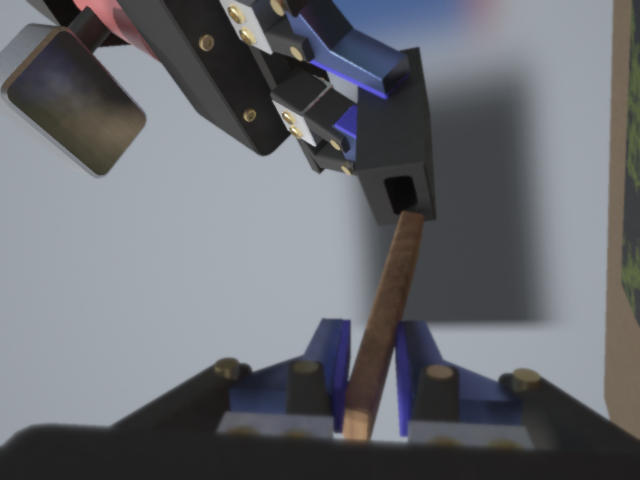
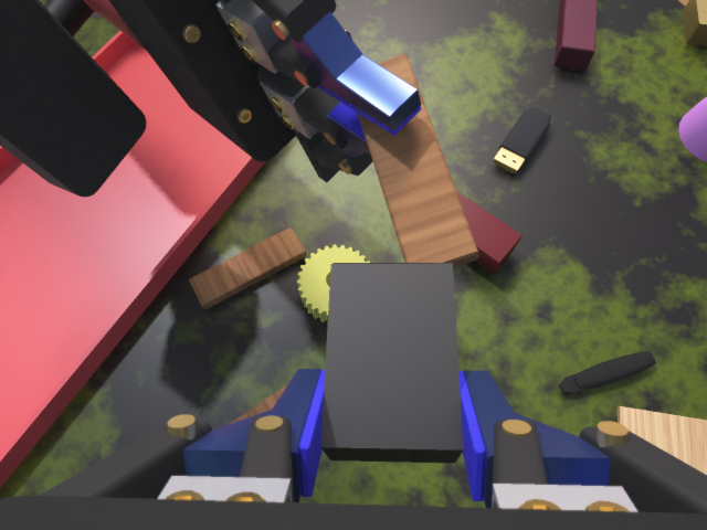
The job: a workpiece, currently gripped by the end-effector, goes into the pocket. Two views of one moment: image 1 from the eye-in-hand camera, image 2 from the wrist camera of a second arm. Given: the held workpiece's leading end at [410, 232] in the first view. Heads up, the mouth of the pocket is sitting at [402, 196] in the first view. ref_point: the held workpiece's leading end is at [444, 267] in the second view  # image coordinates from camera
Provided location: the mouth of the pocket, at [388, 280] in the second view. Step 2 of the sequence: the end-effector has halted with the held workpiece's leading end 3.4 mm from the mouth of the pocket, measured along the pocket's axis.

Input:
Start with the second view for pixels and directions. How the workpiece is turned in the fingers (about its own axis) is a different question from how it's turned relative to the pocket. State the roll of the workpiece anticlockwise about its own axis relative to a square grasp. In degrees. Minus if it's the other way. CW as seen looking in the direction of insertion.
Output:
-2
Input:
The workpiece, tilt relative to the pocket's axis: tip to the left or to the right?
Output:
right
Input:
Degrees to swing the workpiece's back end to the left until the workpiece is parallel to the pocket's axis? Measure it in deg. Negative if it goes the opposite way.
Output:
-16
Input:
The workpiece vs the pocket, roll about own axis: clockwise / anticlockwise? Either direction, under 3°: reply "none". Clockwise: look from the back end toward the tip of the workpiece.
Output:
clockwise
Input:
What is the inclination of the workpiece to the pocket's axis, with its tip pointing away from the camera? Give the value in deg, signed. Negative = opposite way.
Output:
12
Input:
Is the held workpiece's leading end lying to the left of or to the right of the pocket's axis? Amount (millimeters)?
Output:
right, 13 mm
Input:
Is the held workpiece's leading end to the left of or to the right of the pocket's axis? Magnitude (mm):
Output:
right, 13 mm
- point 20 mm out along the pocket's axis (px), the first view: [404, 265]
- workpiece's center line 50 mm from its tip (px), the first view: [364, 394]
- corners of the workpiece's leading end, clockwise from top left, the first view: [404, 210], [422, 214], [417, 253], [400, 249]
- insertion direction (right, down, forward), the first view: [0.06, -0.87, 0.48]
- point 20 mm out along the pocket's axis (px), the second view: [388, 209]
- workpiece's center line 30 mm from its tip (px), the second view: [407, 158]
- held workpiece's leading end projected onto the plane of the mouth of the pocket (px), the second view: [445, 280]
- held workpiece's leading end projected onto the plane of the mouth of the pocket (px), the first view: [410, 222]
